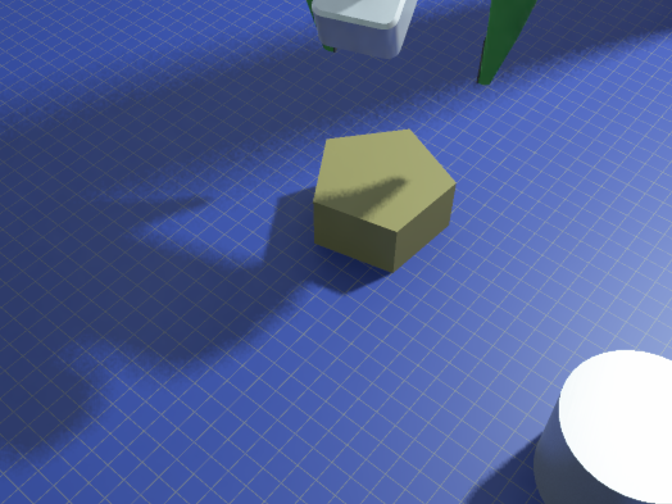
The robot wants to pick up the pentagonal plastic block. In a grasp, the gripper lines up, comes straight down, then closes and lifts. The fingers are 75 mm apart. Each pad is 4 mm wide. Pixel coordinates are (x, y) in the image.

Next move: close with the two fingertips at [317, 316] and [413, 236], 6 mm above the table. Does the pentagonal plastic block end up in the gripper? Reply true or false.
false
